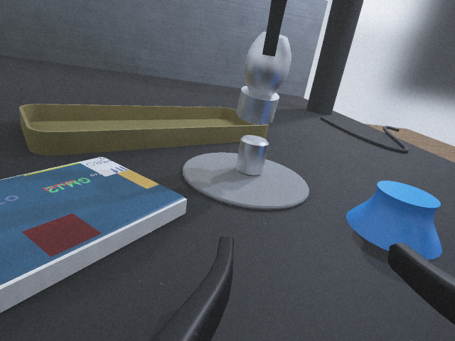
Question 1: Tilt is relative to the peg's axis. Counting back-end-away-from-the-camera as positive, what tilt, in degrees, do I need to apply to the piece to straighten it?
11 degrees
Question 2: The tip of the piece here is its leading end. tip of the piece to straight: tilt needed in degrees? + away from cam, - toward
-11°
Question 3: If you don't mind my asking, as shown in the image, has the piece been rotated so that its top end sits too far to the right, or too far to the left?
Its top end sits 3° too far to the right.
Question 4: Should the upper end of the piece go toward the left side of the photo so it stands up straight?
Yes
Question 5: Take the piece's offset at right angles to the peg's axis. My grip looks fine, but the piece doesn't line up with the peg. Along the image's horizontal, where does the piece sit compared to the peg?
To the left of it.
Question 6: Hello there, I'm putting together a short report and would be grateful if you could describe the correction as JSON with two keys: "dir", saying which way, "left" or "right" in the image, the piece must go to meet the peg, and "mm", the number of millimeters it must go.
{"dir": "right", "mm": 4}
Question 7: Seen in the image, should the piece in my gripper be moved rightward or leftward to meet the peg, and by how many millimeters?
Rightward, 4 mm
